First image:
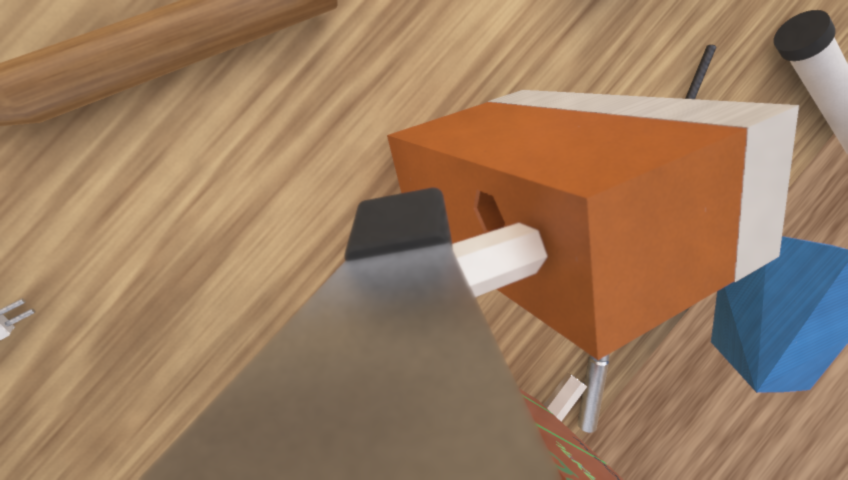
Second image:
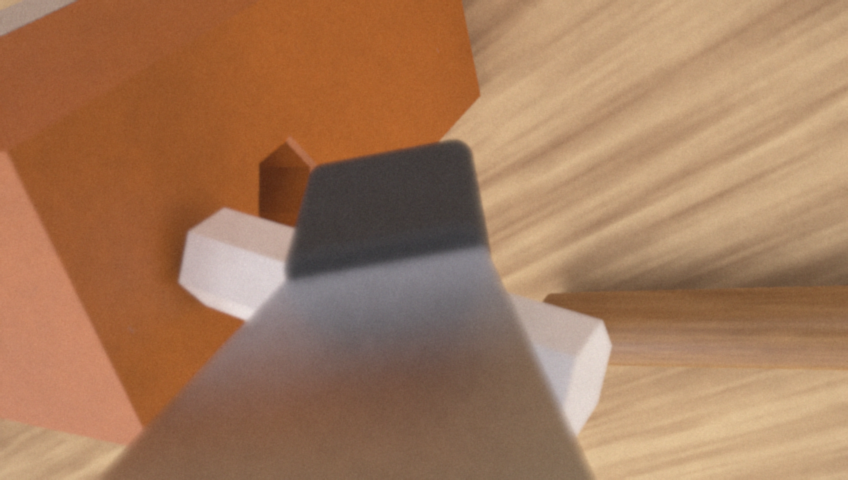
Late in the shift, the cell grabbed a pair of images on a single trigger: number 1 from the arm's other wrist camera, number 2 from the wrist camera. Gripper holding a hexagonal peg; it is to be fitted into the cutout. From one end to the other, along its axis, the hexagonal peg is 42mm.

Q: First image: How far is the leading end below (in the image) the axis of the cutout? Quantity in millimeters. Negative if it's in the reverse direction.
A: 9.8
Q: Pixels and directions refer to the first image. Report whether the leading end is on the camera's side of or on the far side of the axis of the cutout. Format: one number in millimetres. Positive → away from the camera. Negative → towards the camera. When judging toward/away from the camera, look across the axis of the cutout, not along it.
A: -14.0
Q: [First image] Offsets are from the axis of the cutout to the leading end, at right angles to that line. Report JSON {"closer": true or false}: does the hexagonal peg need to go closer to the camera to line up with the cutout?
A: {"closer": false}
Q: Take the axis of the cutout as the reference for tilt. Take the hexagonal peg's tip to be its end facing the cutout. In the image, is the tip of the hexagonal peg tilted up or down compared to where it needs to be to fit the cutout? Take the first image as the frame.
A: down
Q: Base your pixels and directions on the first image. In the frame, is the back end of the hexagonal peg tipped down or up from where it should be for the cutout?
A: up
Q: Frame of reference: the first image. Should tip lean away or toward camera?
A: toward
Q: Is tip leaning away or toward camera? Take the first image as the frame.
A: away
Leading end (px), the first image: x=527, y=247
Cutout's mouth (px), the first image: x=488, y=215
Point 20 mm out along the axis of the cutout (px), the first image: x=412, y=246
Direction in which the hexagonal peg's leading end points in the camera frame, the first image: [0.85, -0.26, 0.46]
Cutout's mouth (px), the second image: x=288, y=190
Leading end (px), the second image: x=215, y=256
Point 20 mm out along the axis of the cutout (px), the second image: x=434, y=194
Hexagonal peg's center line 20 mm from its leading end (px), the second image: x=370, y=308
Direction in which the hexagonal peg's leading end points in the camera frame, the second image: [-0.85, -0.24, 0.47]
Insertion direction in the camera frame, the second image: [-0.88, -0.05, 0.47]
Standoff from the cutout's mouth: 2.1 mm
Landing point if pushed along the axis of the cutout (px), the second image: x=199, y=255
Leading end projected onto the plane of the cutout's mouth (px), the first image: x=536, y=244
